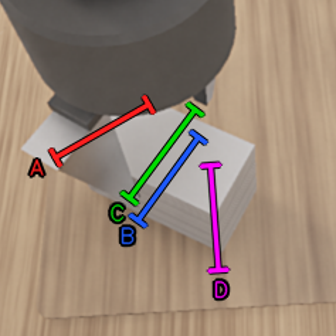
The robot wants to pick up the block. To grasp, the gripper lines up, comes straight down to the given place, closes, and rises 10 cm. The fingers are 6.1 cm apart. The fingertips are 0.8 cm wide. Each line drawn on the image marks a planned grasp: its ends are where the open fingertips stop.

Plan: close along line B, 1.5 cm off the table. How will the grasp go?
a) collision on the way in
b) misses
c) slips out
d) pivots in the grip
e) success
e
